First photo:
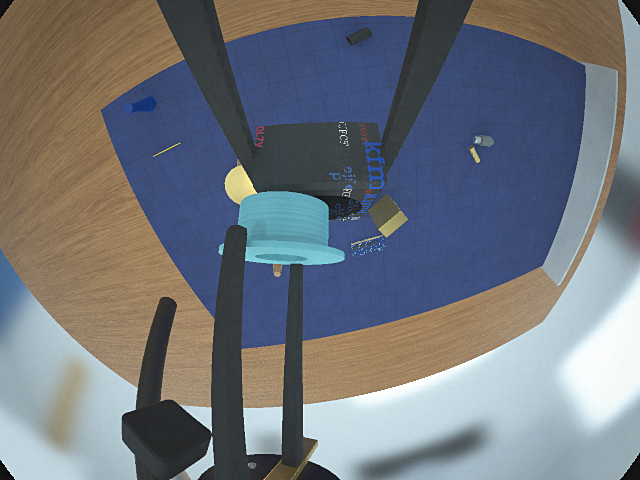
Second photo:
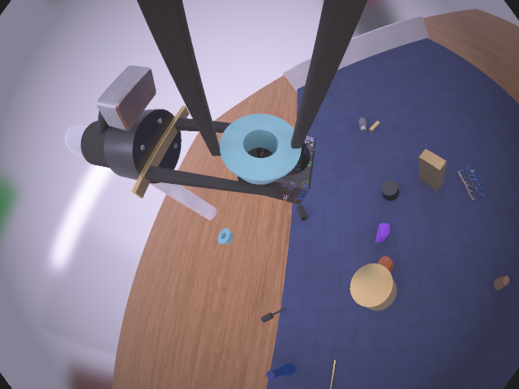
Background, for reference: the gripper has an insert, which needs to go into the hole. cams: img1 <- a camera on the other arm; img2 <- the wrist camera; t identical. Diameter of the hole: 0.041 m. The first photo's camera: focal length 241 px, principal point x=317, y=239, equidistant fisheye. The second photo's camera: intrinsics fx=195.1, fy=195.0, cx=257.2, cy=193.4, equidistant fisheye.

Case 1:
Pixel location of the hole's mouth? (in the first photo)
x=319, y=210

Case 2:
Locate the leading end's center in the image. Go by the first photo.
x=284, y=208

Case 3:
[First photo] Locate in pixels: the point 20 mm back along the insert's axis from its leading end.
x=281, y=256

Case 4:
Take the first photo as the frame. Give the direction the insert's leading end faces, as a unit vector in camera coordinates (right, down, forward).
[0.03, -0.98, 0.21]

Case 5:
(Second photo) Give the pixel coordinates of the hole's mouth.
x=283, y=151

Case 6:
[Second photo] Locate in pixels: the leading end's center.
x=259, y=160

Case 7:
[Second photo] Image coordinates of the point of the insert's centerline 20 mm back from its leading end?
x=260, y=143

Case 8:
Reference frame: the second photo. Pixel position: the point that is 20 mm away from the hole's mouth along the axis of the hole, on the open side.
x=289, y=134

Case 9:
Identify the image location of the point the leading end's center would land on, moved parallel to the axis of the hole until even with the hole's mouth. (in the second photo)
x=259, y=162

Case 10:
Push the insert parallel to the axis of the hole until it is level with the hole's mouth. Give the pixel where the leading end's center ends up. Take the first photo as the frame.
x=284, y=201

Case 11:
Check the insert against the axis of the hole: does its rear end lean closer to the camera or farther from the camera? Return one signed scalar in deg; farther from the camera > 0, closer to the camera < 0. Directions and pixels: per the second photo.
-4

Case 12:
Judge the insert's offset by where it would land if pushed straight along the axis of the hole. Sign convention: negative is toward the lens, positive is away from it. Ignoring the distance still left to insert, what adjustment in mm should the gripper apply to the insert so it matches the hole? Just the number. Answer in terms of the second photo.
14.5

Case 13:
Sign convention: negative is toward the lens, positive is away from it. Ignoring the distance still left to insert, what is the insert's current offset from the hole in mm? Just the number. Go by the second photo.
-14.5

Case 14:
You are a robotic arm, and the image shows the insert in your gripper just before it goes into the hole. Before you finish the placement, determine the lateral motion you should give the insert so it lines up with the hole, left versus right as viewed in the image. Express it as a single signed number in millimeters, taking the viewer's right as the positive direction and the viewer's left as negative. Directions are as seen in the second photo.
+15.6 mm

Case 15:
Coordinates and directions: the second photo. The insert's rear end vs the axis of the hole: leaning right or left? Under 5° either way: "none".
none

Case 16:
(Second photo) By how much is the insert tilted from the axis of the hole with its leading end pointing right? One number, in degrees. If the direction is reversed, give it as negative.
2

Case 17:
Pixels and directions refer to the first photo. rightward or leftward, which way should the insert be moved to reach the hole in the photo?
rightward

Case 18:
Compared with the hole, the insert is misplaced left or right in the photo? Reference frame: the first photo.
Left
